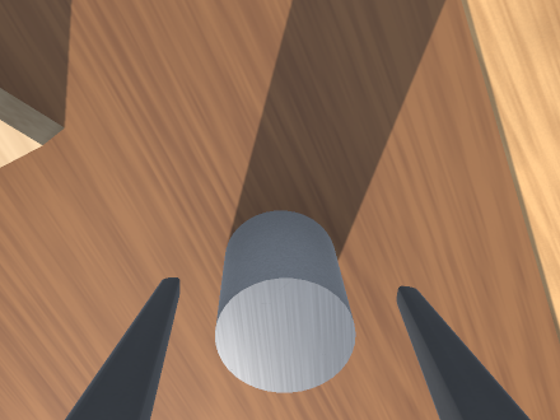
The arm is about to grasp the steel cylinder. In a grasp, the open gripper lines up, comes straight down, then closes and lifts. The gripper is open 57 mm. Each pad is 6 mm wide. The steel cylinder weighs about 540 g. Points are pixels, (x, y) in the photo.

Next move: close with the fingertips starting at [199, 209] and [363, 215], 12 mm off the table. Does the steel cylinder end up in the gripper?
No
